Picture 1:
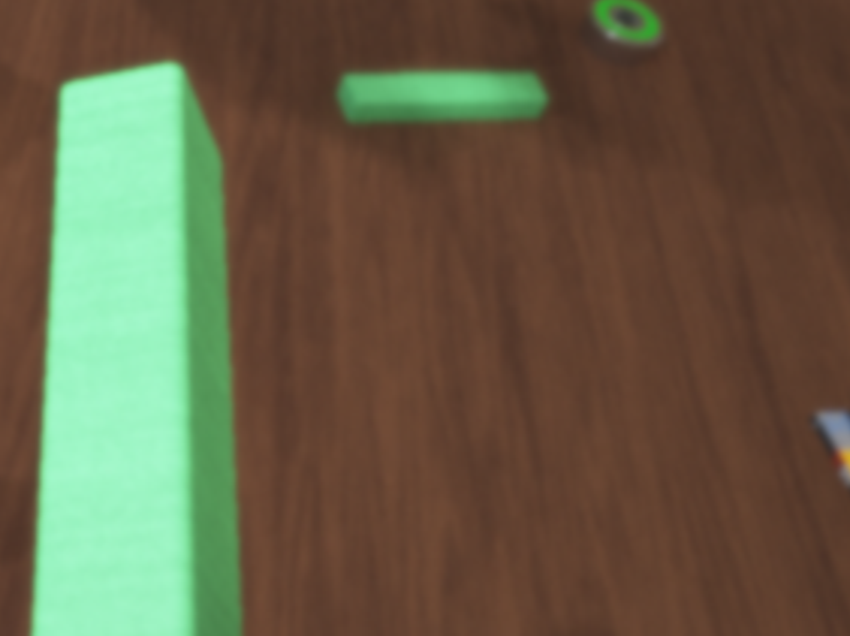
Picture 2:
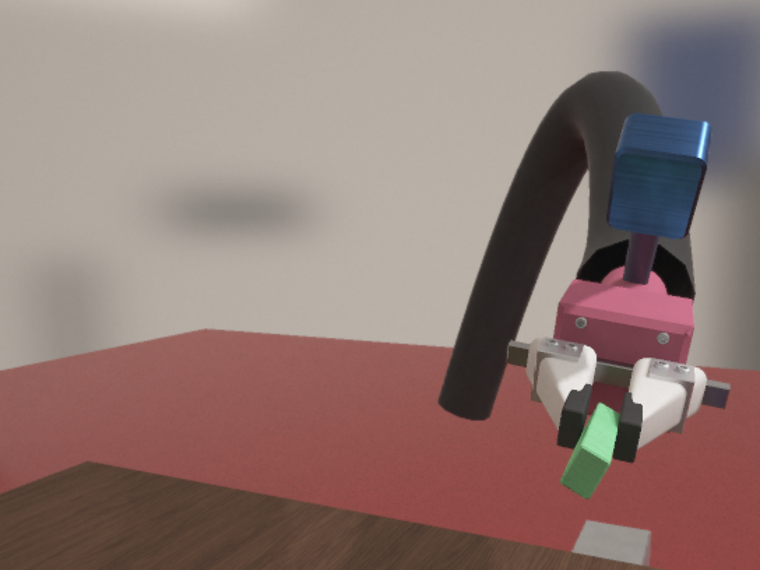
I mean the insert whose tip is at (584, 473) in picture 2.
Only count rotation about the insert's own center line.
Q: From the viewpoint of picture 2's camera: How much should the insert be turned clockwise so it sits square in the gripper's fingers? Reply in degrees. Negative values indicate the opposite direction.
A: -18.5

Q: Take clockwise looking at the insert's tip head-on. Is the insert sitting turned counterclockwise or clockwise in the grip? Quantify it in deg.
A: 18.5° clockwise
